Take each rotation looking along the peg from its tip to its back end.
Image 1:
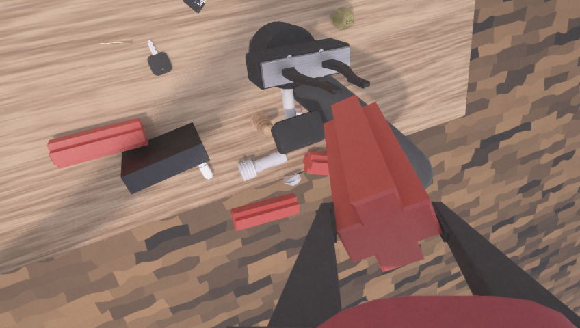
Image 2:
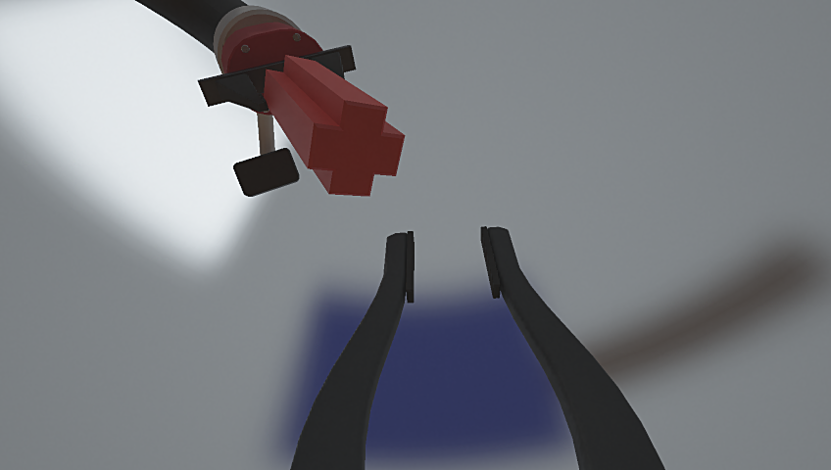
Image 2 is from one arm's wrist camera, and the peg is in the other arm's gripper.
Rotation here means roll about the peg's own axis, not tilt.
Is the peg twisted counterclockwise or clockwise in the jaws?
clockwise

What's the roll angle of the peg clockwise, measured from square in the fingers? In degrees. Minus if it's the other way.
23
